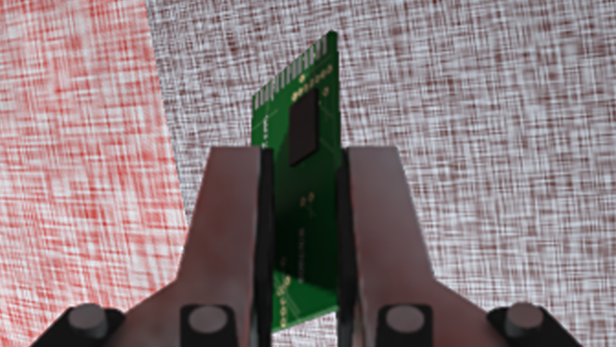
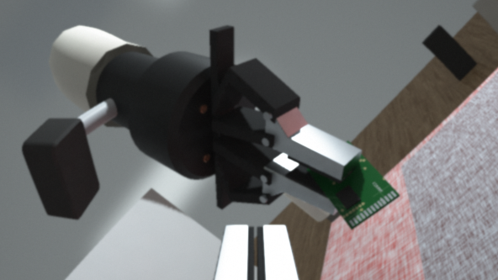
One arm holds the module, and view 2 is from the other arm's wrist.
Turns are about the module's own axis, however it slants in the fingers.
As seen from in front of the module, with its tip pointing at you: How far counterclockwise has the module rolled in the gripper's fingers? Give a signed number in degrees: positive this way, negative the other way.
+32
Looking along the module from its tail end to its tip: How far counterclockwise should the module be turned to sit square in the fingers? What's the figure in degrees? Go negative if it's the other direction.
+32
